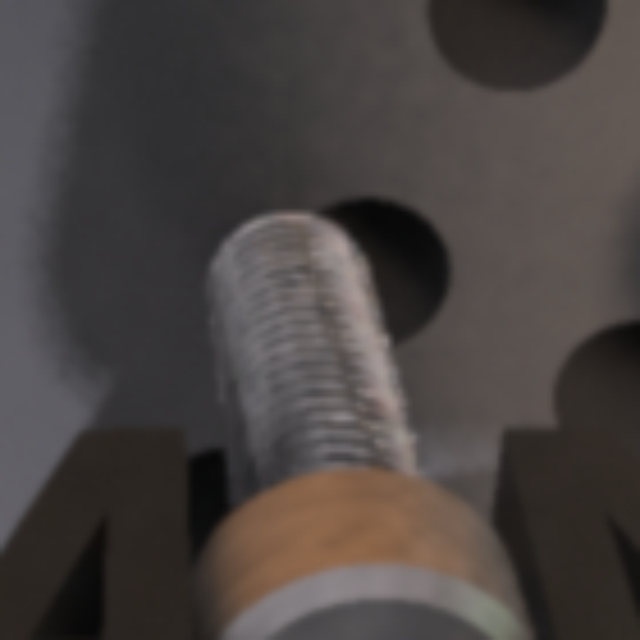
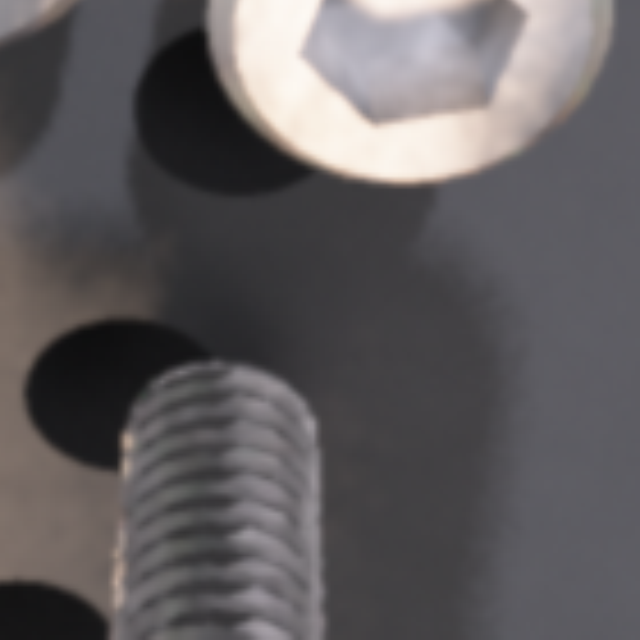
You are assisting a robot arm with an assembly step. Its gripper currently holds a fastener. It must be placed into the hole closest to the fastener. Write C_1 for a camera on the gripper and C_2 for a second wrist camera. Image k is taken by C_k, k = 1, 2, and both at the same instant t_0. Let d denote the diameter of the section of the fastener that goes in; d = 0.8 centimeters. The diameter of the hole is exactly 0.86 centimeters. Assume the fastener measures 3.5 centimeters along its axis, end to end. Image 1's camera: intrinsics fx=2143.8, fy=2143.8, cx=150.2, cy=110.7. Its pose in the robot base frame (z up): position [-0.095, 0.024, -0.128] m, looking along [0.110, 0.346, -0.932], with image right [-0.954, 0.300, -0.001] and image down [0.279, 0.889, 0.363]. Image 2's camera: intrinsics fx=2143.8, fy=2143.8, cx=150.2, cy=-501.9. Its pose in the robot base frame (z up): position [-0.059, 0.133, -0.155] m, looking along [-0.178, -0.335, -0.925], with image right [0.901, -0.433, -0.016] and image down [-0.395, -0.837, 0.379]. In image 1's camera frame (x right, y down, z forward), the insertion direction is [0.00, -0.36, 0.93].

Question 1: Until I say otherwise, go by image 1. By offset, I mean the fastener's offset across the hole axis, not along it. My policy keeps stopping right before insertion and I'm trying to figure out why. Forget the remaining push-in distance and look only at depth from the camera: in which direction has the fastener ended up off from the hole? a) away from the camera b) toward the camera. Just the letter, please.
b

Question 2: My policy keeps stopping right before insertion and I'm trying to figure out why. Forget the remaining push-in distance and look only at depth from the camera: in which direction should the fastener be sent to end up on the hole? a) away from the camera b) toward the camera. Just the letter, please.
a

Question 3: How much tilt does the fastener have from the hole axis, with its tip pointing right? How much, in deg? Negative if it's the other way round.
-1

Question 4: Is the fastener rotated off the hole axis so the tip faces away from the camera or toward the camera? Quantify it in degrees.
0°

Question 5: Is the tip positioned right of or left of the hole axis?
left

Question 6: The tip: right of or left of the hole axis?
left

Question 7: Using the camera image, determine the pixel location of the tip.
(287, 281)

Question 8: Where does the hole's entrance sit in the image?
(365, 275)

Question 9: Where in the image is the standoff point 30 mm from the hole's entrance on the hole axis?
(440, 629)

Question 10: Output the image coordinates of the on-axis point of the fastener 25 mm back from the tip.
(342, 568)

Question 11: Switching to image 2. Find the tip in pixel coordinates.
(220, 427)

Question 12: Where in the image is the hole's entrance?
(124, 396)

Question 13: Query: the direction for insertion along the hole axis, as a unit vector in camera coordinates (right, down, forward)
[0.02, -0.38, 0.93]

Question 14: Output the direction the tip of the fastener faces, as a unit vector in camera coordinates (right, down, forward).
[0.04, -0.38, 0.92]

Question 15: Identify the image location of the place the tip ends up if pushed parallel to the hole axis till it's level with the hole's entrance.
(220, 396)

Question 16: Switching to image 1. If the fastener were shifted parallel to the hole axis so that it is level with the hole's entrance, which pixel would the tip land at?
(285, 266)
